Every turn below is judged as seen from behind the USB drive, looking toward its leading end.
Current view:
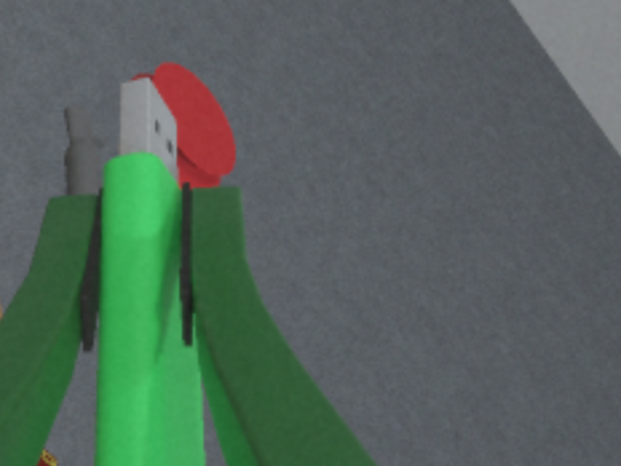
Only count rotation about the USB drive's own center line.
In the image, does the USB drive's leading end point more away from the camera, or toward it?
away

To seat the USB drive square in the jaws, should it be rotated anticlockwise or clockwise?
clockwise
